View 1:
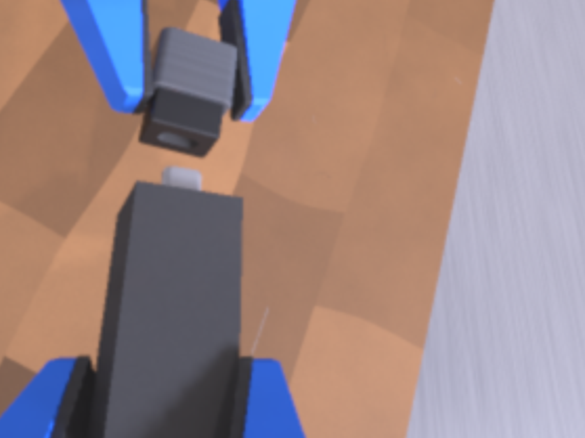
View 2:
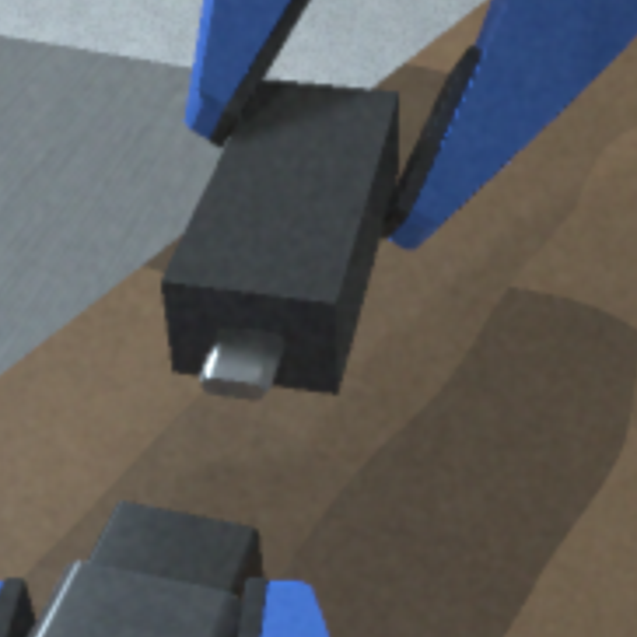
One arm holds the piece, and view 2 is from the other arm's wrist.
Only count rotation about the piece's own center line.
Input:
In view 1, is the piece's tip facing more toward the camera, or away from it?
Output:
away
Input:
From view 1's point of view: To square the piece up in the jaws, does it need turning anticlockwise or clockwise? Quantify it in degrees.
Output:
anticlockwise, 26 degrees
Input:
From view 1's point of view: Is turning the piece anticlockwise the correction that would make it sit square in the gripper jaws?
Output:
yes
